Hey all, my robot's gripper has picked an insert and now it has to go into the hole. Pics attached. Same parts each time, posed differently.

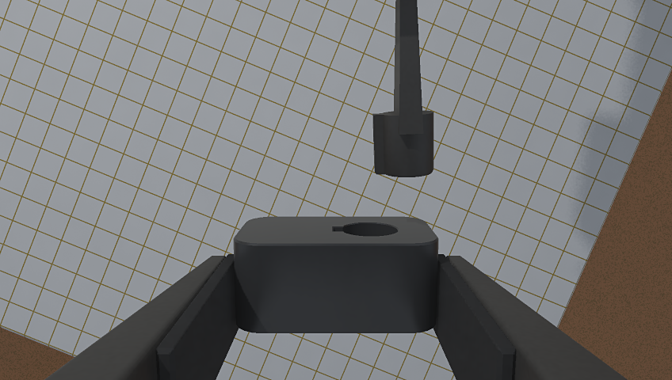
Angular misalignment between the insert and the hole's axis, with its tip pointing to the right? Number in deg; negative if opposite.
+2
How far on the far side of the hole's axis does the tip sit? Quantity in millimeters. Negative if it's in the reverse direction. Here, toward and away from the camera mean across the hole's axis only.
+1
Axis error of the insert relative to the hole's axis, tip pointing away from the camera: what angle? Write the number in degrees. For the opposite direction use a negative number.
+5
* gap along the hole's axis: 11 mm

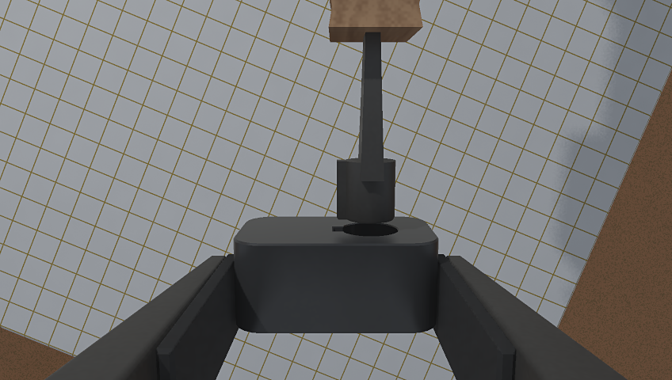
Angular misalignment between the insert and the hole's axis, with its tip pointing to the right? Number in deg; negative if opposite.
0
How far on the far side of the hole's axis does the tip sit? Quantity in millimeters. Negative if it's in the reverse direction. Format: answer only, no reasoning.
0
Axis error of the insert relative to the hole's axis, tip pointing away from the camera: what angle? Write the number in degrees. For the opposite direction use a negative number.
0
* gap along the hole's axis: 2 mm
